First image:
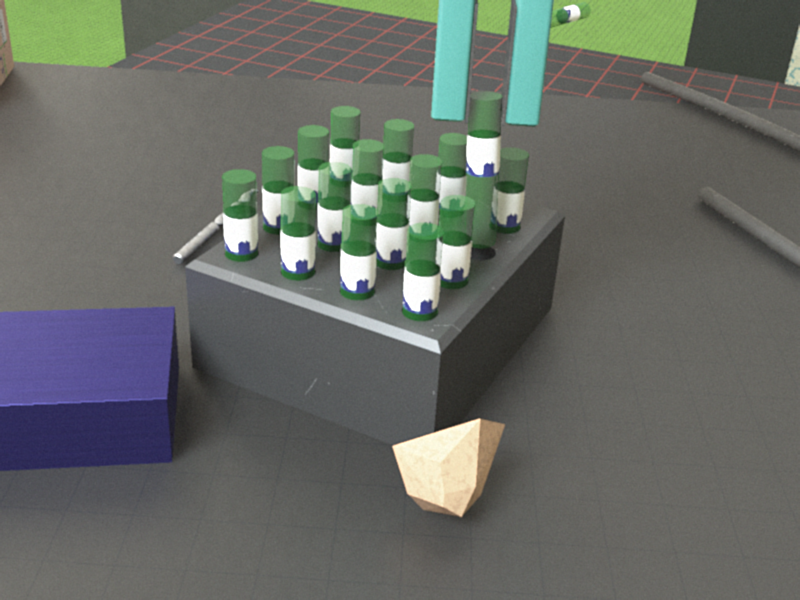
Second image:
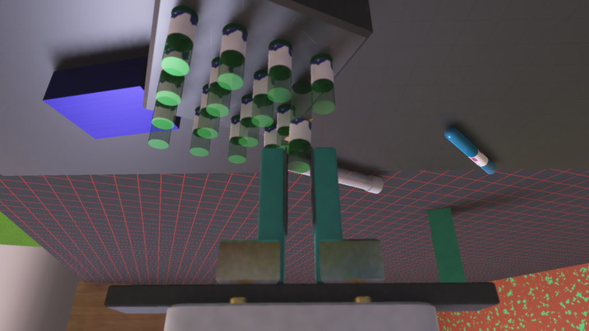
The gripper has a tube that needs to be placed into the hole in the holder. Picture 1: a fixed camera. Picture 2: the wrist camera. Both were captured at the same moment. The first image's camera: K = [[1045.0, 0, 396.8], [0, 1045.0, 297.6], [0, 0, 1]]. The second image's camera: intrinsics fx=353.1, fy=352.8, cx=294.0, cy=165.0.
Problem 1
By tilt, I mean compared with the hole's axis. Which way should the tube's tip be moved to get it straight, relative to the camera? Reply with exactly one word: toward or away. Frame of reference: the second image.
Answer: toward

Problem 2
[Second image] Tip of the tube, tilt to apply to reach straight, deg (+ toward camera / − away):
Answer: 5.8°

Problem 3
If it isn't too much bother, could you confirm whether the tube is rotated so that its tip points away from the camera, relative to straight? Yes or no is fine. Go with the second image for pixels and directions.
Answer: Yes

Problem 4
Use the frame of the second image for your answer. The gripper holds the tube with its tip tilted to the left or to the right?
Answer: The tip is tilted to the right.

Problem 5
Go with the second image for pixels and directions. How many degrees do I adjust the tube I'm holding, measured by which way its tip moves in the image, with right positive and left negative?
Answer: -3.0°

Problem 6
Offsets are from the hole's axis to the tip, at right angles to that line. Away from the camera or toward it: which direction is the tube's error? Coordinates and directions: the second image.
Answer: Toward the camera.
